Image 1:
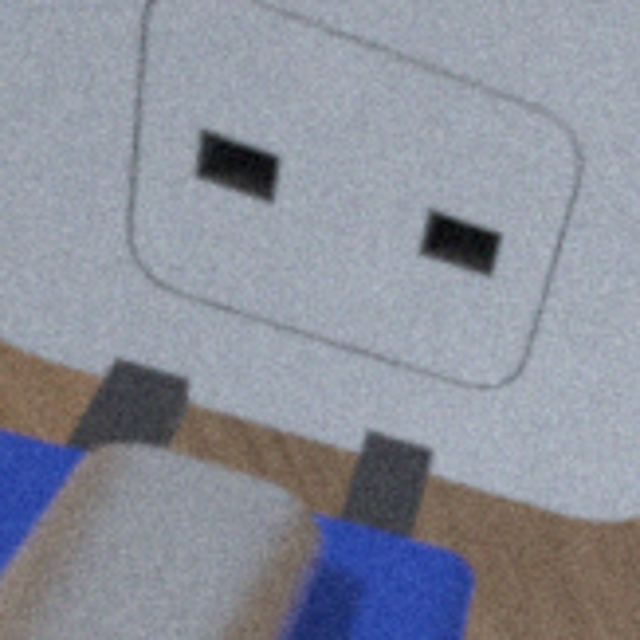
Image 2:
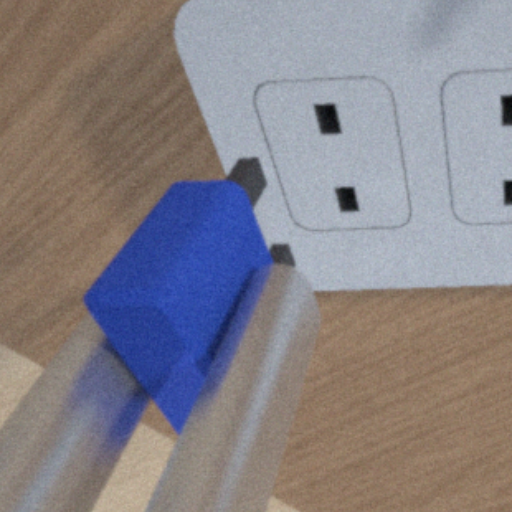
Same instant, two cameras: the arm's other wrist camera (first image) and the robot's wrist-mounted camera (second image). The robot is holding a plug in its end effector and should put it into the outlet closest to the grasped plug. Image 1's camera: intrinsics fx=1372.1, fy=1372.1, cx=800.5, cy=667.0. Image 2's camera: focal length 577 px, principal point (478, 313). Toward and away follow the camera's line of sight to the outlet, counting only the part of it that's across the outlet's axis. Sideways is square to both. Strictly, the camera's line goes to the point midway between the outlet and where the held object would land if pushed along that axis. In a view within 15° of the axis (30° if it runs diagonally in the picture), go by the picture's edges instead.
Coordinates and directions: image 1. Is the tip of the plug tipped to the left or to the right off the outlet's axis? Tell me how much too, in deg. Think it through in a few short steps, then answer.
Tip at (279, 418)
10 mm back along its center line: (251, 485)
If it were straight, that would be at (249, 481)
The difference has a component of 3.7 px to the right
At about 12.35 px/mm, that's 3.7 / 12.35 = 0.3 mm
Its tail end leans asin(0.3 / 10) = 2° that way, so its tip points to the left
Answer: 2° left

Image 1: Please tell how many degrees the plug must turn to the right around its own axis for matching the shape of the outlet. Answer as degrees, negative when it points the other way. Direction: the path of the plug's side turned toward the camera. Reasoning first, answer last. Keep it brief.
Across its tip, its midline runs from (116, 372) to (431, 462)
Matched to the outlet, that would run from (116, 372) to (431, 462)
So it's rolled about 0°
Answer: 0

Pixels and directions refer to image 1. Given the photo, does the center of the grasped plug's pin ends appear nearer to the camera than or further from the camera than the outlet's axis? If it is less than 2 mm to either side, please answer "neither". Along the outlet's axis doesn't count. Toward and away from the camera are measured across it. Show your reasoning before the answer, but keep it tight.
Image 1: tip at (279, 418), outlet at (351, 206)
Image 2: tip at (270, 213), outlet at (338, 161)
Let g be the gap along the axis, d the offset away from image 1's camera, and s the offset to the right in image 1
s ≈ 2.4 mm
In image 1 it looks 20.3 mm out along the axis: 0.49 g + 0.87 d - 0.01 s = 20.3
In image 2 it looks -9.2 mm across the axis (right is positive): -0.95 d + 0.32 s = -9.2
Solving: g = 22.8 mm, d = 10.5 mm
Answer: further
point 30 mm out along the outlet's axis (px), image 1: (273, 363)
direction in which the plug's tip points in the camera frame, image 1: [-0.03, -0.71, 0.70]
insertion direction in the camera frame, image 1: [-0.02, -0.69, 0.73]
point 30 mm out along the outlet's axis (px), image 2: (310, 229)
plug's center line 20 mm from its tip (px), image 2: (240, 271)
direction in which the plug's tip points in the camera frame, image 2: [0.04, -0.70, 0.72]
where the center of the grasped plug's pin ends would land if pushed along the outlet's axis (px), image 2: (295, 163)
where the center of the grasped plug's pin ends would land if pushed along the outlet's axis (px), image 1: (335, 298)

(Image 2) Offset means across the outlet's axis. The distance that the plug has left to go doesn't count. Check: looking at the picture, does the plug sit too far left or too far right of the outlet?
Too far left

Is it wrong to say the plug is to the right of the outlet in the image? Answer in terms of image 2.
Yes
